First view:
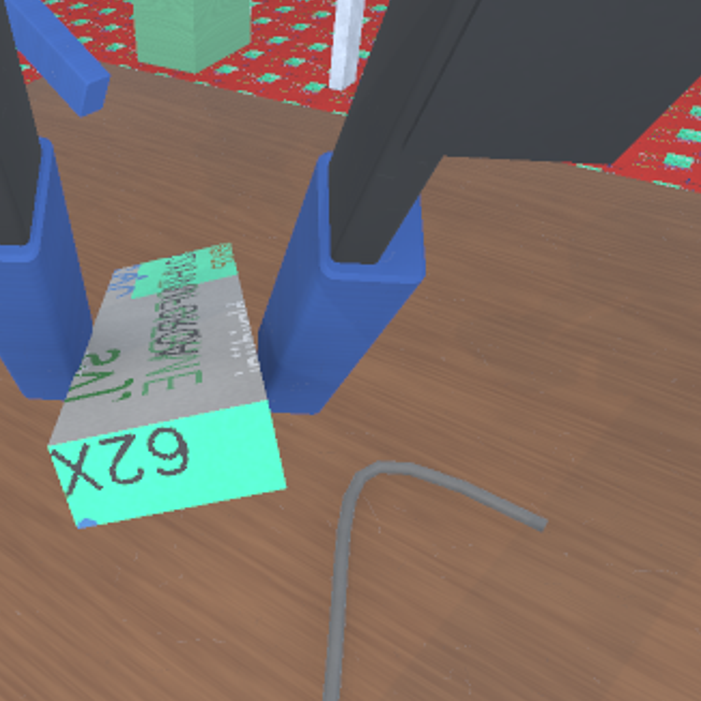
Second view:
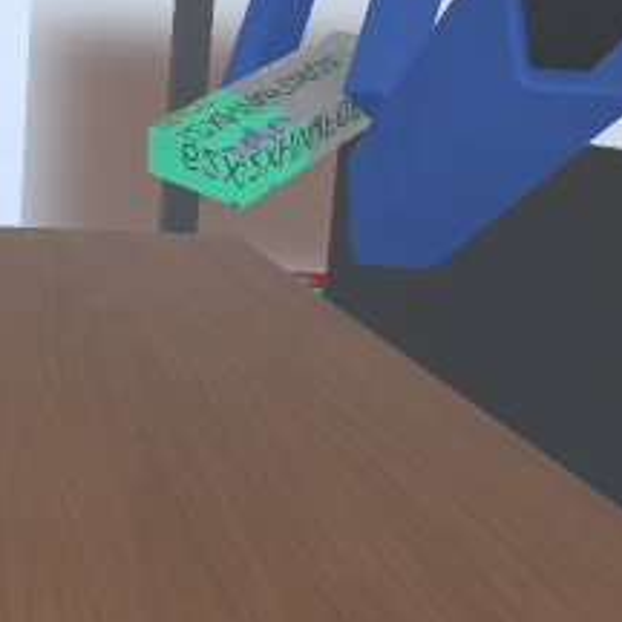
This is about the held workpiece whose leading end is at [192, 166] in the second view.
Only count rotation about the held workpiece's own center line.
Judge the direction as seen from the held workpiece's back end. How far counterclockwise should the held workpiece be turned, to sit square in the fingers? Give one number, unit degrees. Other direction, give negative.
-17
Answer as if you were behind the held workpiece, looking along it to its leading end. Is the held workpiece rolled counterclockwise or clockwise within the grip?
Counterclockwise
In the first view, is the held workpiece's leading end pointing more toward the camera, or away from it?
Away
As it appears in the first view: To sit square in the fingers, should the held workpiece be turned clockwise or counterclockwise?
Clockwise
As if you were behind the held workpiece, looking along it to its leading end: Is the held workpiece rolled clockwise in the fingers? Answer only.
No
